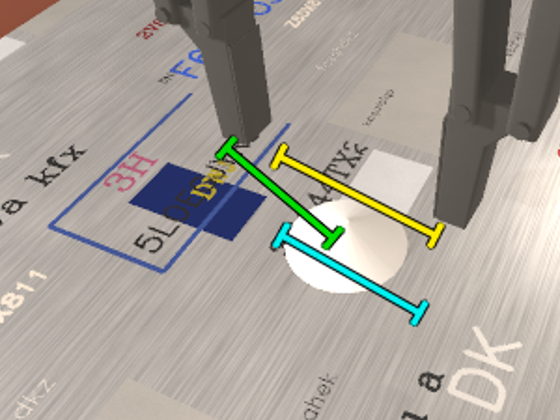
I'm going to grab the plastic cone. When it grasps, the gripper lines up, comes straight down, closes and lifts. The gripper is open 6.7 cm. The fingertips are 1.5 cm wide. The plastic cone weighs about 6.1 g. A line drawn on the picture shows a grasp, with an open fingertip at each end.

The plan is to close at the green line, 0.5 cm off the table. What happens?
A finger hits the plastic cone on the way in.
